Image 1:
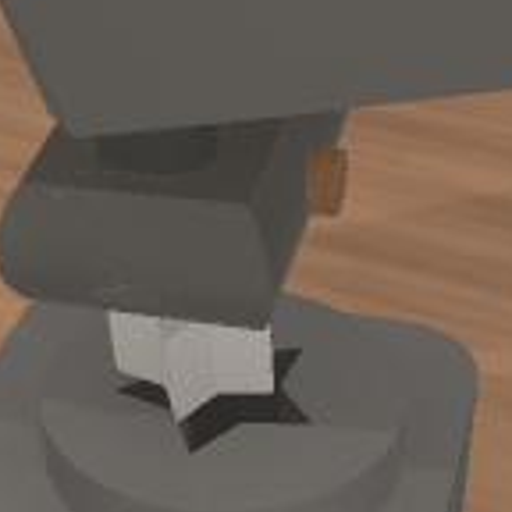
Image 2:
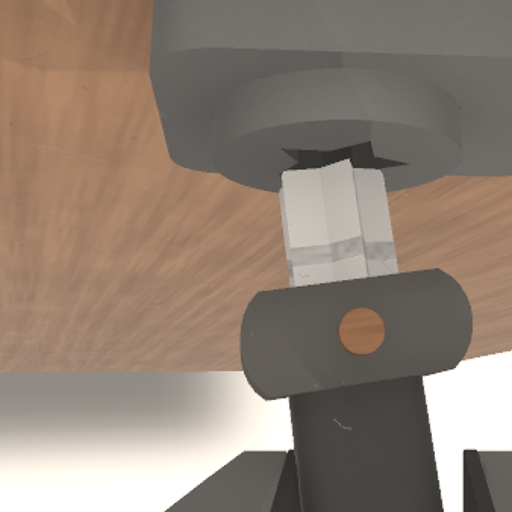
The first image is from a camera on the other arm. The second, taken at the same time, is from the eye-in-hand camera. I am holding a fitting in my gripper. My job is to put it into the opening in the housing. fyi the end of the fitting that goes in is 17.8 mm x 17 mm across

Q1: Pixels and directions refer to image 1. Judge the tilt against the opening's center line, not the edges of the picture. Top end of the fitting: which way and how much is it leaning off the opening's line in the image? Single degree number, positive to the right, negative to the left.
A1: -3.3°
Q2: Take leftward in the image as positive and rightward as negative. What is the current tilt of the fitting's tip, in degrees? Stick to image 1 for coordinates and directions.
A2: -3.3°
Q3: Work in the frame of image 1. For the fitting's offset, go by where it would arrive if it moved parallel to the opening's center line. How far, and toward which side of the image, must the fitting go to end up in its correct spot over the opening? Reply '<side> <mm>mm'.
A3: right 2.0mm
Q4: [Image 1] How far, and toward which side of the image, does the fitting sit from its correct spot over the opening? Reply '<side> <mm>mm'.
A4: left 2.0mm
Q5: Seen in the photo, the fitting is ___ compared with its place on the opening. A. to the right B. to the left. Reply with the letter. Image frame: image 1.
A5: B
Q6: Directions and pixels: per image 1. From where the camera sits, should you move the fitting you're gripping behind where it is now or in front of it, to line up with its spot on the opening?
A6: In front
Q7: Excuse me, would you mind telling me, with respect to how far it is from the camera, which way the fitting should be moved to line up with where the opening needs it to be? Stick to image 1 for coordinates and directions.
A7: Nearer the camera
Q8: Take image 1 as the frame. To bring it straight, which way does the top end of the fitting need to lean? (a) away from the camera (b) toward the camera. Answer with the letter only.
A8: a
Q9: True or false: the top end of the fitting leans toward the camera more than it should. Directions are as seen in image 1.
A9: True
